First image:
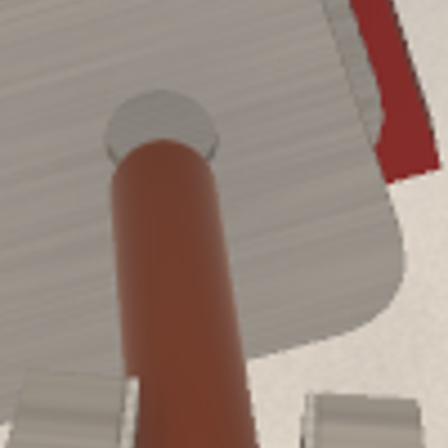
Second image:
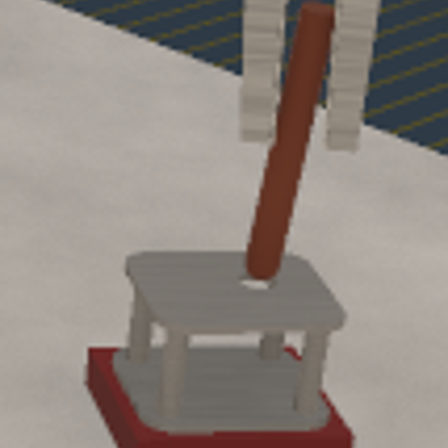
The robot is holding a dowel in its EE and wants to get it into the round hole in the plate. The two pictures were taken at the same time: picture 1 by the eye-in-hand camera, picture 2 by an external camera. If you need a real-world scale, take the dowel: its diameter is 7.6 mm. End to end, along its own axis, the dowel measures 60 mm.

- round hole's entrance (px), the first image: (161, 139)
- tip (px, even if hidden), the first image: (160, 167)
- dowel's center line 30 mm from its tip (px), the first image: (188, 405)
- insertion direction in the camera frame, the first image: [-0.03, -0.35, 0.93]
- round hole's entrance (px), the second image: (258, 280)
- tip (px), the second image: (258, 278)
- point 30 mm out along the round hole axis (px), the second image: (278, 148)
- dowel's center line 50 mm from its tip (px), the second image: (309, 54)
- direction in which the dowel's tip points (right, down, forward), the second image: [-0.15, 0.91, 0.39]
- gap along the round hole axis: 1 mm
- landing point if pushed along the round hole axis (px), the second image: (258, 283)
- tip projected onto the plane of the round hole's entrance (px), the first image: (160, 159)
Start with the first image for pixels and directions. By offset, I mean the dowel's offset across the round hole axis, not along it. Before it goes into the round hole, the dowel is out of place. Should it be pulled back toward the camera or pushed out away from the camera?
Pulled back
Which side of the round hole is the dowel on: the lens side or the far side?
the far side
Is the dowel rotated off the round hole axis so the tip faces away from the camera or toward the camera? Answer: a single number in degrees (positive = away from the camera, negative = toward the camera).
1
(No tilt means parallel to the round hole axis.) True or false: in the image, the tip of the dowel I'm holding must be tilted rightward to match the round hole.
True
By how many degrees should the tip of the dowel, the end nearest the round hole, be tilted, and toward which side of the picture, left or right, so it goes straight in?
4° to the right
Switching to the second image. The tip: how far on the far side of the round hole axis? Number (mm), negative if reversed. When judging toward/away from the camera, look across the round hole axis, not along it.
-2
